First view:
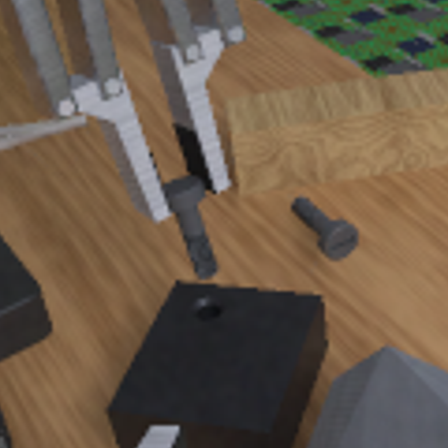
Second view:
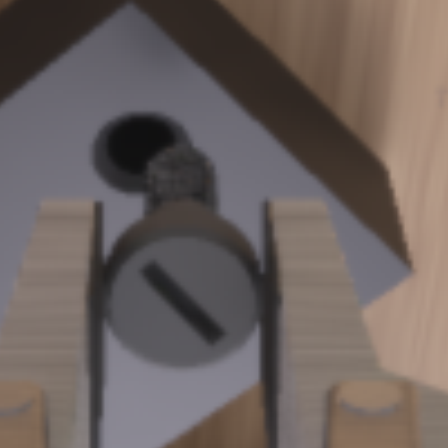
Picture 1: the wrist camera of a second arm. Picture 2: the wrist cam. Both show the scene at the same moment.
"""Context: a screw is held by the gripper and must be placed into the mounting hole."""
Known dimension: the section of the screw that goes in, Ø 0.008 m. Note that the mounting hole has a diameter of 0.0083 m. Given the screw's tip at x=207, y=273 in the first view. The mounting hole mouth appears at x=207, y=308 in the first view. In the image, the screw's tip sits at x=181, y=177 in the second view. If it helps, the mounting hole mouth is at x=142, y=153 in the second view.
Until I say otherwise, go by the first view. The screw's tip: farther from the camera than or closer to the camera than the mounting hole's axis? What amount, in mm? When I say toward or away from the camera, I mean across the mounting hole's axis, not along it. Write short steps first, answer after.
The first view: tip at x=207, y=273, mounting hole at x=207, y=308
The second view: tip at x=181, y=177, mounting hole at x=142, y=153
Let g be the gap along the axis, d the offset away from the first view's camera, and s the offset to the right in the first view
s ≈ 2.2 mm
In the first view it looks 11.1 mm out along the axis: 0.78 g + 0.63 d = 11.1
In the second view it looks 2.8 mm out along the axis: 0.56 g - 0.75 d + 0.36 s = 2.8
Solving: g = 10.2 mm, d = 5.0 mm
=> Farther, 5.0 mm

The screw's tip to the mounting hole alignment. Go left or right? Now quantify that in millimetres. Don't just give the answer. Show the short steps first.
Tip at x=207, y=273, mounting hole at x=207, y=308
Gap along the axis ≈ 10.3 mm
Pushed straight in, it lands at x=212, y=298
Its miss has a component of 6.7 px right
Scale that way ≈ 3.02 px/mm
Offset = 6.7 / 3.02 = 2.2 mm
=> Left, 2.2 mm

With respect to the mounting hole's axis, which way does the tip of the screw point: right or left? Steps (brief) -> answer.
Tip at x=207, y=273
30 mm back along its center line: x=180, y=192
If it were straight, that would be at x=194, y=197
The difference has a component of 12.7 px left
At about 3.21 px/mm, that's 12.7 / 3.21 = 4.0 mm
Its tail end leans asin(4.0 / 30) = 8° that way, so its tip points right
=> Right

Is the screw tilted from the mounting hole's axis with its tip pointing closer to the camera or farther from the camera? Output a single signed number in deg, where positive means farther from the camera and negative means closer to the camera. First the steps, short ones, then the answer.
Tip at x=207, y=273
30 mm back along its center line: x=180, y=192
If it were straight, that would be at x=194, y=197
The difference has a component of 10.0 px farther from the camera
At about 1.74 px/mm, that's 10.0 / 1.74 = 5.7 mm
Its tail end leans asin(5.7 / 30) = 11° that way, so its tip points closer to the camera
=> -11
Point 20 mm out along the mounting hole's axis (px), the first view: x=198, y=260
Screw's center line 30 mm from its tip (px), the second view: x=182, y=293
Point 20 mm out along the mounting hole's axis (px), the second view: x=148, y=258
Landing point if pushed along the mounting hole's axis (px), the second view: x=176, y=126

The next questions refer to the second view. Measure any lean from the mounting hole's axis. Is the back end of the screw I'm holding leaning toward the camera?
Yes.

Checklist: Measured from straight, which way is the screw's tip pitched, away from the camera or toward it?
The tip is pitched 13° away from the camera.
